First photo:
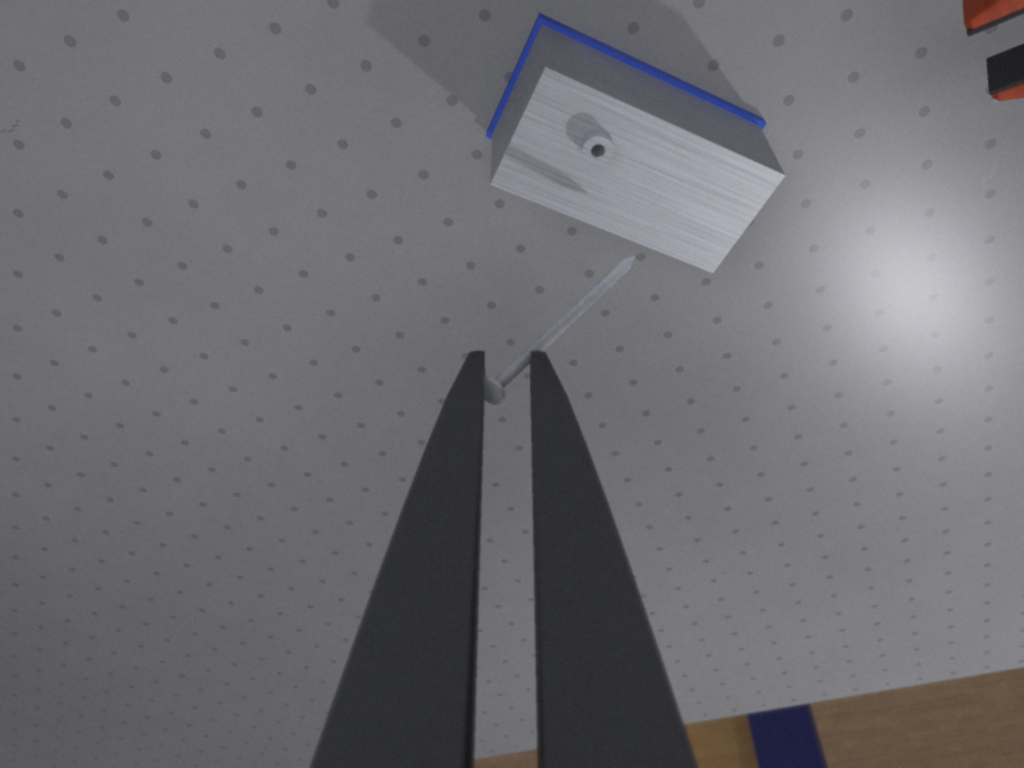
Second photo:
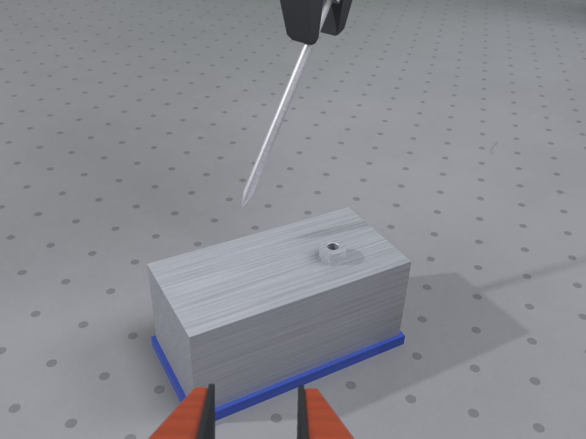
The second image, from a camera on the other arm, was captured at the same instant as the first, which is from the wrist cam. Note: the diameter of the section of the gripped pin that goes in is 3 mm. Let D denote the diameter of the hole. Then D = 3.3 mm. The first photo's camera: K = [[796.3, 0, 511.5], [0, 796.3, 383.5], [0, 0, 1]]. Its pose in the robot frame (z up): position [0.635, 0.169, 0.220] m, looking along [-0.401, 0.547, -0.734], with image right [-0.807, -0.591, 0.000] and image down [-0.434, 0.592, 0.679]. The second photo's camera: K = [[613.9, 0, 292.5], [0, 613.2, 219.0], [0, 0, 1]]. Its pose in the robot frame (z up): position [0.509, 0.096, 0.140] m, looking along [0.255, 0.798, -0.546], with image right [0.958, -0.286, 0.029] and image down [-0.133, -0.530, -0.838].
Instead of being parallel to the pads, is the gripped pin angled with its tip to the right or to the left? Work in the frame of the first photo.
right

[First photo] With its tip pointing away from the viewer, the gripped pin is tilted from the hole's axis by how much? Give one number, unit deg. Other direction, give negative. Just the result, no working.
11

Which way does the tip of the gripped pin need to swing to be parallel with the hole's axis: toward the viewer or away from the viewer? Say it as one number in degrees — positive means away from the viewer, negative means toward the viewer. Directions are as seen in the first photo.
-11

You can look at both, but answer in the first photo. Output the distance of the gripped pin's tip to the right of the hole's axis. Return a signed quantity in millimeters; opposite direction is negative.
4.0

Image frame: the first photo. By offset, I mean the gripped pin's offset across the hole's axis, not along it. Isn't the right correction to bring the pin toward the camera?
Yes

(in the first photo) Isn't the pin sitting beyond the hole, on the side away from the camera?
Yes

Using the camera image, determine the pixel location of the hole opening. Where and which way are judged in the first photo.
(597, 151)

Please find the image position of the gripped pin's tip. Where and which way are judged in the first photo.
(634, 256)

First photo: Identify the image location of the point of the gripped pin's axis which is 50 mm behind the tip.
(528, 356)

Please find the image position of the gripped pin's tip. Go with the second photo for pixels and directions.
(242, 206)

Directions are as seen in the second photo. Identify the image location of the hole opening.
(332, 246)

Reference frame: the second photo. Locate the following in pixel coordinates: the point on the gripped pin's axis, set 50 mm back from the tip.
(309, 44)

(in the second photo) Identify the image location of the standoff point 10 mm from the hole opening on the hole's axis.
(335, 217)

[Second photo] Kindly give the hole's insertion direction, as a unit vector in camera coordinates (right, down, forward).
[-0.03, 0.84, 0.55]

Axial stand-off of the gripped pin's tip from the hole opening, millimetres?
8.4 mm

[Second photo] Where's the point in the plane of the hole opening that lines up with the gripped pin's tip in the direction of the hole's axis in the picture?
(242, 230)

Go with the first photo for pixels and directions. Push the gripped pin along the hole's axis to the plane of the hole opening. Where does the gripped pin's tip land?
(630, 239)
